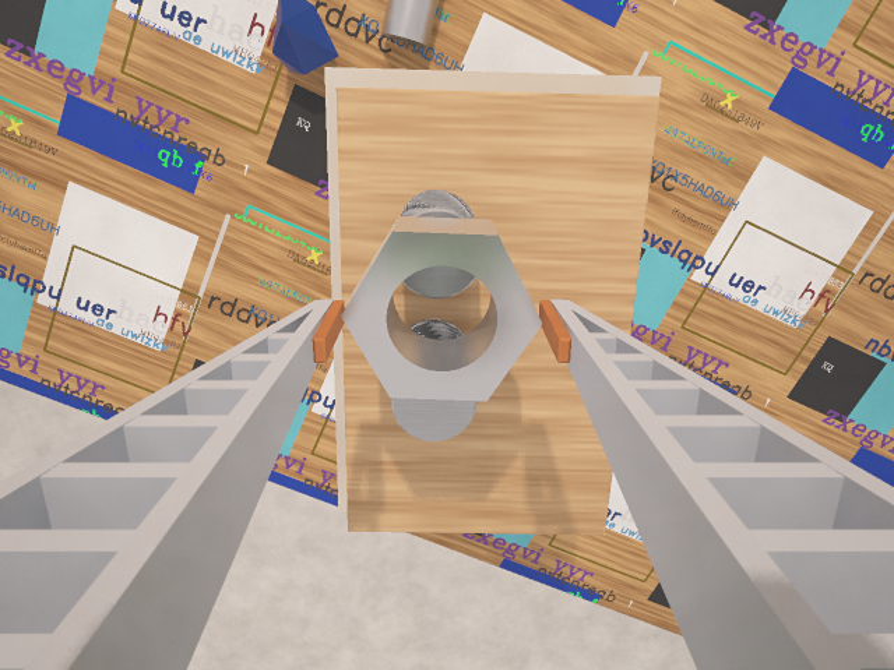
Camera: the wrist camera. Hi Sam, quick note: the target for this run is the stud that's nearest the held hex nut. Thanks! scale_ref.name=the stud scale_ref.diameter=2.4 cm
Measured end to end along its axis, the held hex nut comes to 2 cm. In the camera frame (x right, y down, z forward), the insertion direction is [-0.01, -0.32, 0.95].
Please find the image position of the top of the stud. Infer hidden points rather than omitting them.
(437, 255)
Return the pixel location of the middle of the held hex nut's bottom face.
(441, 294)
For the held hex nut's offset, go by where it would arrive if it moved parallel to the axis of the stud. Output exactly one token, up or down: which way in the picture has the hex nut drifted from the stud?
down
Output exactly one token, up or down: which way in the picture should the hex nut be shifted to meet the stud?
up
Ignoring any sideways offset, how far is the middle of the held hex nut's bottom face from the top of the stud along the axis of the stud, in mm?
Can't tell exactly from nearly end-on: about 0 to 8 mm. A side view would help.
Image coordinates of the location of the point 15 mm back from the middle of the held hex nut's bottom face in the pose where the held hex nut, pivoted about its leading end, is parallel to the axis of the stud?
(442, 312)
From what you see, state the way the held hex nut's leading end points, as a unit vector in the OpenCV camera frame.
[0.00, -0.32, 0.95]
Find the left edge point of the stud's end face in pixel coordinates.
(394, 255)
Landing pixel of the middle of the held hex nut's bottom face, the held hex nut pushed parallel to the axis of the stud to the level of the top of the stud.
(441, 291)
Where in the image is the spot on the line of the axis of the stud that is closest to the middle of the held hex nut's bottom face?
(437, 257)
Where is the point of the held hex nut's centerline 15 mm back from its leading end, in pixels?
(441, 312)
